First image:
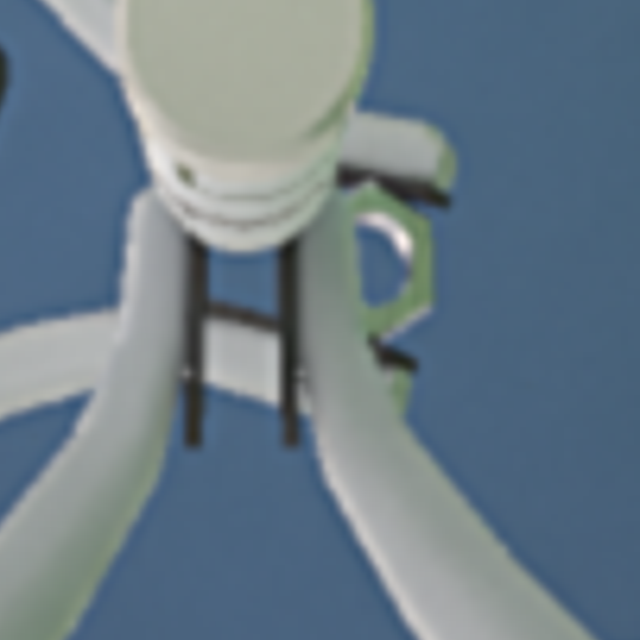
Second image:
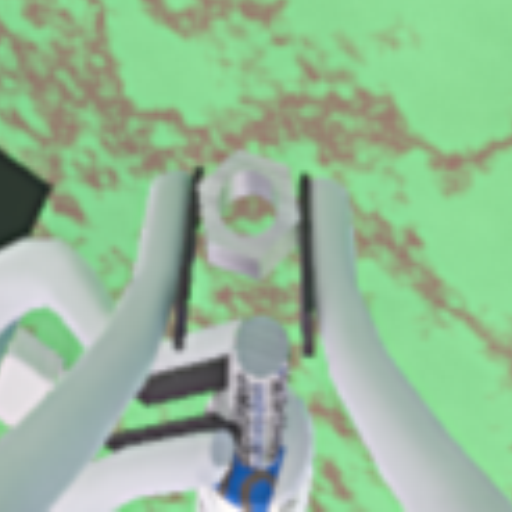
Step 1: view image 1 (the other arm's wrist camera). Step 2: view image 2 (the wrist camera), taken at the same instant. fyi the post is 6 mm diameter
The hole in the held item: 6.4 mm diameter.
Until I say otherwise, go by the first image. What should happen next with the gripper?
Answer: Tilt the held item's back end 2.1° right and 2.4° toward the top of the picture, pivoting on its leading end. Move the held item 10 mm left and 5 mm toward the top of the picture. Then guide it straight on.
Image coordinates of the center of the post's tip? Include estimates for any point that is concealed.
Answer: [243, 190]
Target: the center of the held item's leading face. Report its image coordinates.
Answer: [372, 258]
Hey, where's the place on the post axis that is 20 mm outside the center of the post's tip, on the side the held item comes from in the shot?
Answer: [243, 222]
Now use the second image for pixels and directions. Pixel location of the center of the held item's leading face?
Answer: [250, 225]
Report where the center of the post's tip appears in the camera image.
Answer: [261, 346]
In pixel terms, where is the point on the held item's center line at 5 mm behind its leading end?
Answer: [248, 203]
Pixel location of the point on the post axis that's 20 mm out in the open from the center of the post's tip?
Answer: [267, 250]
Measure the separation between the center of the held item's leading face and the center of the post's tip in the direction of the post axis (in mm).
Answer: 1
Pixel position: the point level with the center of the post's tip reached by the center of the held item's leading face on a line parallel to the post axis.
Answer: [249, 229]
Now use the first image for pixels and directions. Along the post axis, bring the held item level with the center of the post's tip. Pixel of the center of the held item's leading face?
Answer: [372, 257]
